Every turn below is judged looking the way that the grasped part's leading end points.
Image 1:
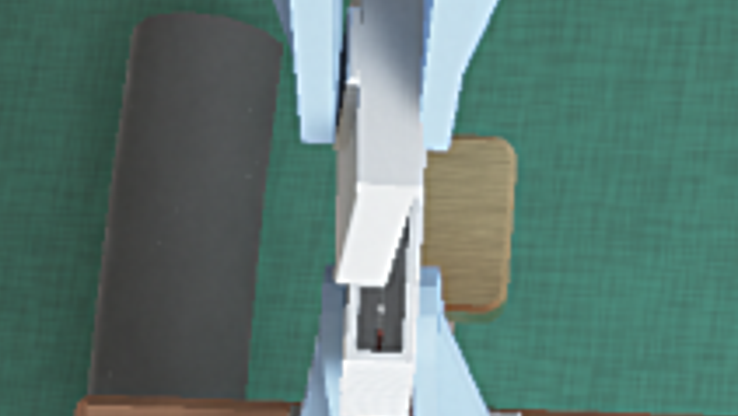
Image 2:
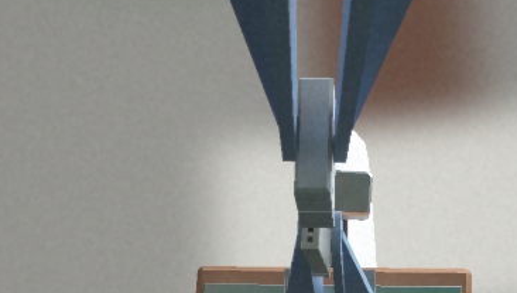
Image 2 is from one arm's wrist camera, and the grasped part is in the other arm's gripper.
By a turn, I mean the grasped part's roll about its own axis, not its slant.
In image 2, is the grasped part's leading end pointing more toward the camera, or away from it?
Toward
